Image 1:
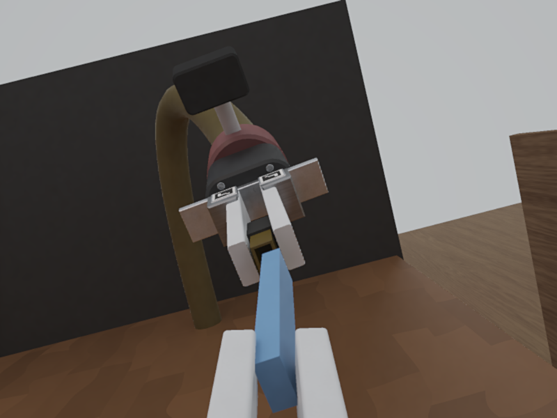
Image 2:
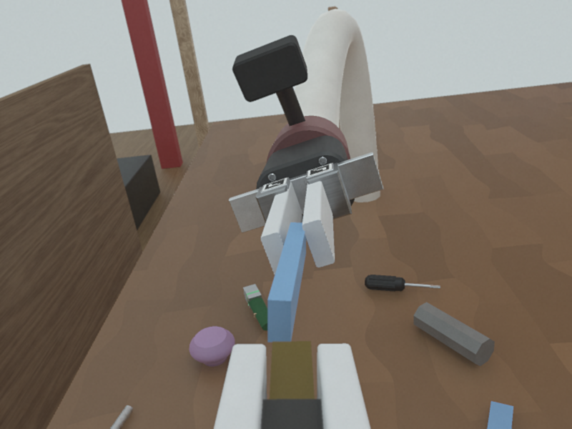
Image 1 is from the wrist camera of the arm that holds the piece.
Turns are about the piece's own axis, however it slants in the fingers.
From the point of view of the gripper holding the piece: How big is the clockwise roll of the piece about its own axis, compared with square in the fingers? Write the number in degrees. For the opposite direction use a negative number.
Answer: -19.6
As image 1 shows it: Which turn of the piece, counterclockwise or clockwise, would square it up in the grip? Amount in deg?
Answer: 19.6° clockwise
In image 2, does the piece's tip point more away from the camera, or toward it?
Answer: toward
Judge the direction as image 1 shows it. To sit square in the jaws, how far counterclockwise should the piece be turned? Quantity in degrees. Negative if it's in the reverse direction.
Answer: -19.6
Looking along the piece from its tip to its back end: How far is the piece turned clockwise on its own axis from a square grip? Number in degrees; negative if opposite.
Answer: 19.6
